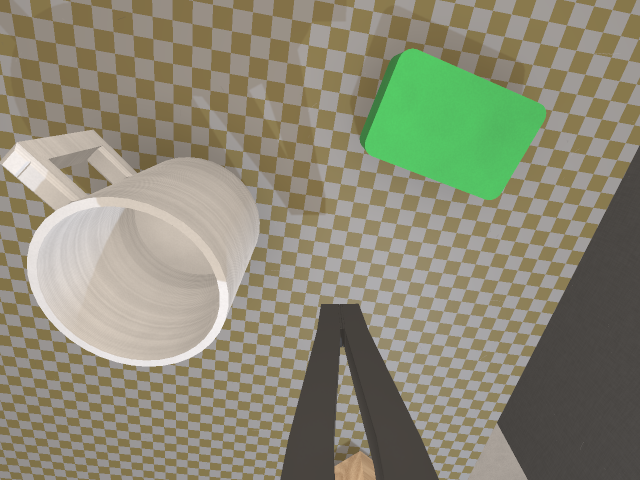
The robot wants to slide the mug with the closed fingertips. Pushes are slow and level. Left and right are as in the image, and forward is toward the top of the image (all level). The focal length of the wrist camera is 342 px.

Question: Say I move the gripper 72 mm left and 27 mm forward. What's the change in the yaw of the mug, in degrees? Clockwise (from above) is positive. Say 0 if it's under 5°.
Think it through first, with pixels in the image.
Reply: The push goes from (339, 312) to (188, 265).
In the image, it goes mostly left.
The center of mass is at (166, 235). Projected to the push's height, it's at (148, 252).
The push's line passes through the center of mass.
Pushing left, through the center of mass, slides it with almost no turn.
Answer: 0
